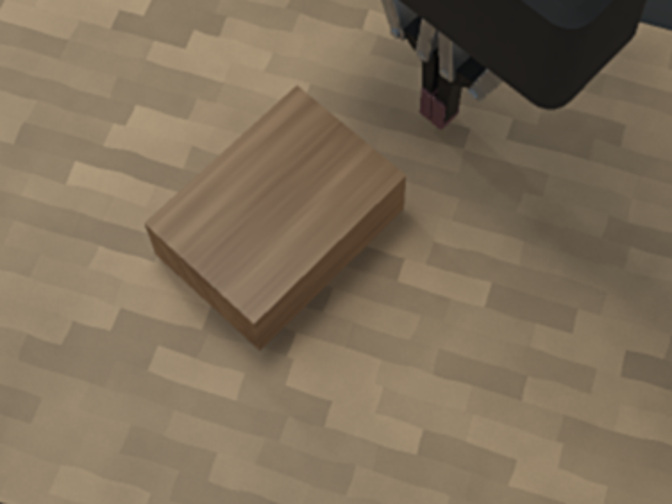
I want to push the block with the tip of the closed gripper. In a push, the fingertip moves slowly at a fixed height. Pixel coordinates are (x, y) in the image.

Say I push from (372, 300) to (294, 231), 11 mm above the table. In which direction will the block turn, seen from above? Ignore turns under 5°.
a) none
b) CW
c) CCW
a
